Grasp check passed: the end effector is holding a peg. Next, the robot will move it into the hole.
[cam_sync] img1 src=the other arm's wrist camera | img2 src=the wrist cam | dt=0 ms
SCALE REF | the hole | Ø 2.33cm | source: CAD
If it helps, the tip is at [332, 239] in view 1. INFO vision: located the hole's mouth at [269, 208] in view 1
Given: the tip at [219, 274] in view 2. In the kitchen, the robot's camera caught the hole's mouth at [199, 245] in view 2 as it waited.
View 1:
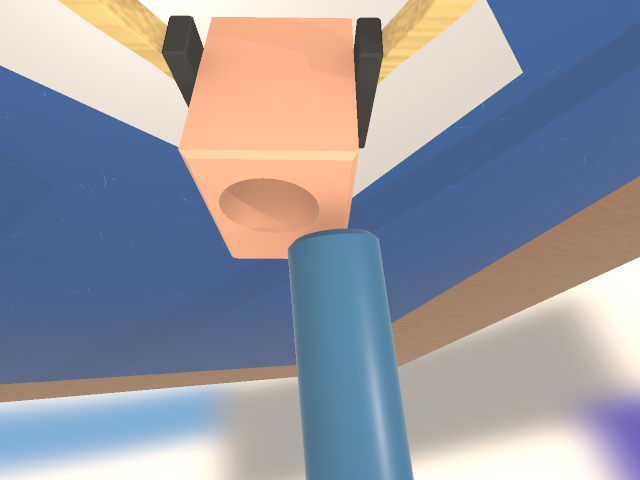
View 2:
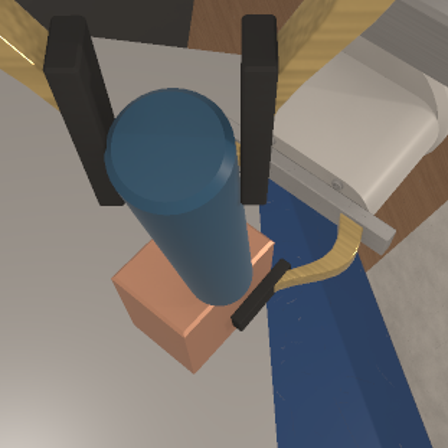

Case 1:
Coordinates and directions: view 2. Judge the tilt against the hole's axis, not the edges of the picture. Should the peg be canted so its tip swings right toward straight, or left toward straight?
Left
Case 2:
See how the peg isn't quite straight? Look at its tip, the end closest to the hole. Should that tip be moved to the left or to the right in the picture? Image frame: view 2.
Left
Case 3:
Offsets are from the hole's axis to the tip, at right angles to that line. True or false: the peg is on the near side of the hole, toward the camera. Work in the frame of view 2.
True
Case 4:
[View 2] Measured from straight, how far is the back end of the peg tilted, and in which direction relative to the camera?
14°, toward the camera
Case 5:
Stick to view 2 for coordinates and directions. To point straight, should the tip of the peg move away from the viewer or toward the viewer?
toward
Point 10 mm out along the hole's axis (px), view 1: [266, 247]
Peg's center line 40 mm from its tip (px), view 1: [352, 419]
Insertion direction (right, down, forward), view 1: [0.01, -0.89, 0.47]
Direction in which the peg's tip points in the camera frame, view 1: [-0.10, -0.96, 0.25]
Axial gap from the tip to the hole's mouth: 5.0 mm
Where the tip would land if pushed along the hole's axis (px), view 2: [220, 281]
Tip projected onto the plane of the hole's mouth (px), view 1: [332, 222]
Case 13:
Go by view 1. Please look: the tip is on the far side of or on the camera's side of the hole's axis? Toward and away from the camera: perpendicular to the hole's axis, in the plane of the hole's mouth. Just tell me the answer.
Far side
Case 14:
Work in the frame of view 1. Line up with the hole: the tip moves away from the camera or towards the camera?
Towards
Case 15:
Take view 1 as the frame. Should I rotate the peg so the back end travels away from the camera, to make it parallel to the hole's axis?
No
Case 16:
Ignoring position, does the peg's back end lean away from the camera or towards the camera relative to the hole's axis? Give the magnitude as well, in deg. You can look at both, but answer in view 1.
Away, 13°
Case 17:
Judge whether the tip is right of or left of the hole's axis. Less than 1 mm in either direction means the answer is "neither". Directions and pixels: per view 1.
Right
